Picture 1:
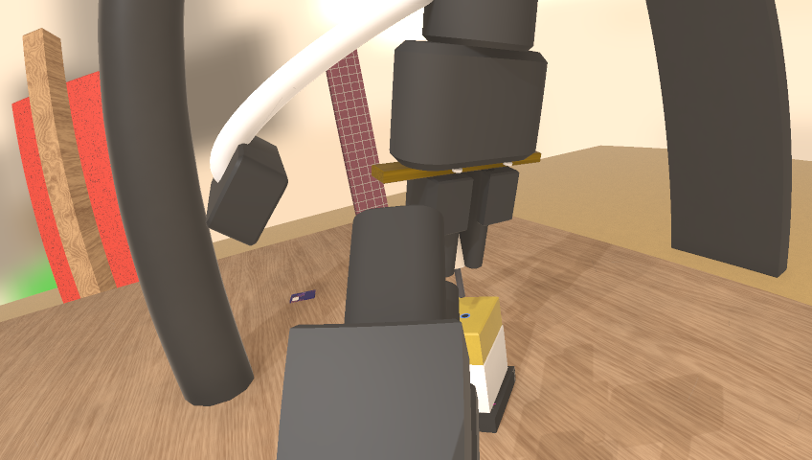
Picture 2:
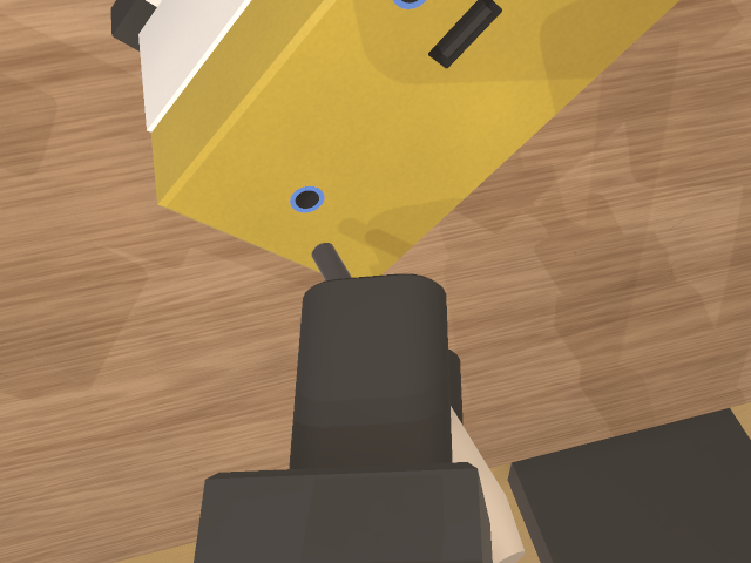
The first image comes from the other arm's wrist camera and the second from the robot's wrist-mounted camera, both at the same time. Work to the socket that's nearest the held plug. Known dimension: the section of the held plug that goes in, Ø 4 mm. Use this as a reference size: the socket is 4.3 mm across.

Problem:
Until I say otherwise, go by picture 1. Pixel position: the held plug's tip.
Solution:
(462, 297)

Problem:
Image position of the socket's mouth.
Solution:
(465, 315)

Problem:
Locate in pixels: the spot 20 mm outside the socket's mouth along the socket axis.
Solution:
(460, 285)

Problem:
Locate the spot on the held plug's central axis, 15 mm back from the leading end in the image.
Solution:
(457, 272)

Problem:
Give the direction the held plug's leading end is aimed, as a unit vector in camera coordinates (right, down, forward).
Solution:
[0.19, 0.98, 0.03]

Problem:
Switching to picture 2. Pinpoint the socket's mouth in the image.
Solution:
(307, 199)

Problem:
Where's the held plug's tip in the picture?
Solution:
(321, 249)

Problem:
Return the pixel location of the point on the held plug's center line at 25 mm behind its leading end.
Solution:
(389, 366)

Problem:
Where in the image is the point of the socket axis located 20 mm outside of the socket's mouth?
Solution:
(330, 282)

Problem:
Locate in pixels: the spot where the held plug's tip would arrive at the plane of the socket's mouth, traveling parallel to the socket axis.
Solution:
(307, 199)

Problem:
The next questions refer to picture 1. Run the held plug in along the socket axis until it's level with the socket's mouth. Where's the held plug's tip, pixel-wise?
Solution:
(465, 315)

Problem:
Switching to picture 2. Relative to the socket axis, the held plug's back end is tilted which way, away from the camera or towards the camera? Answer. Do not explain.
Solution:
Away

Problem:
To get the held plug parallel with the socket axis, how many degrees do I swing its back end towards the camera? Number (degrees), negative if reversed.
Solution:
5

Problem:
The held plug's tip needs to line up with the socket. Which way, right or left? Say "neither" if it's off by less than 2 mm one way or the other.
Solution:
neither
